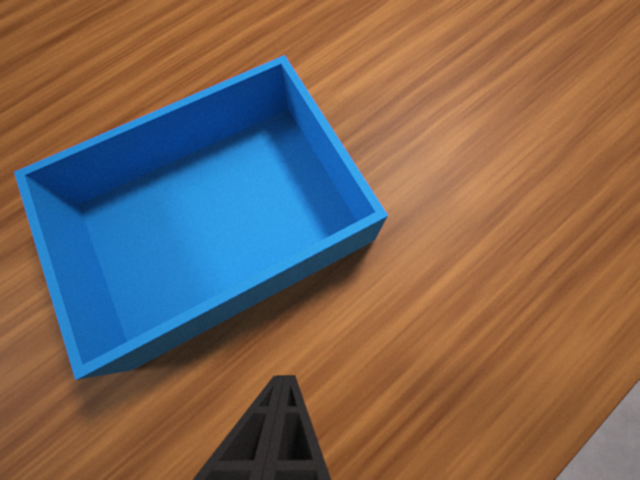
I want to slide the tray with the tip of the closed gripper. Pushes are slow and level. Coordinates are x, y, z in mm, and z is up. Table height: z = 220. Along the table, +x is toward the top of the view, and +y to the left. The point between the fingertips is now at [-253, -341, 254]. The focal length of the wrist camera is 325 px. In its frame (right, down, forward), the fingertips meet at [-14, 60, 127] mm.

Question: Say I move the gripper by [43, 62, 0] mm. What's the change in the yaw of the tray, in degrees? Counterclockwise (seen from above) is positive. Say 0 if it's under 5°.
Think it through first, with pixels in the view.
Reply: The push goes from [285, 393] to [145, 282].
In the view, it goes mostly left.
The center of mass is at [213, 213]. Projected to the push's height, it's at [199, 197].
The push's line passes below the center of mass.
Pushing left, below the center of mass, turns it clockwise.
Answer: -21

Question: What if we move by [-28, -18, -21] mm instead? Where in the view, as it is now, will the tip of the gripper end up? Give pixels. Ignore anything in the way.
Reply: [331, 455]

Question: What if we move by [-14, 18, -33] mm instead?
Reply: [254, 414]

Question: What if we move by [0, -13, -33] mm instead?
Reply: [319, 382]
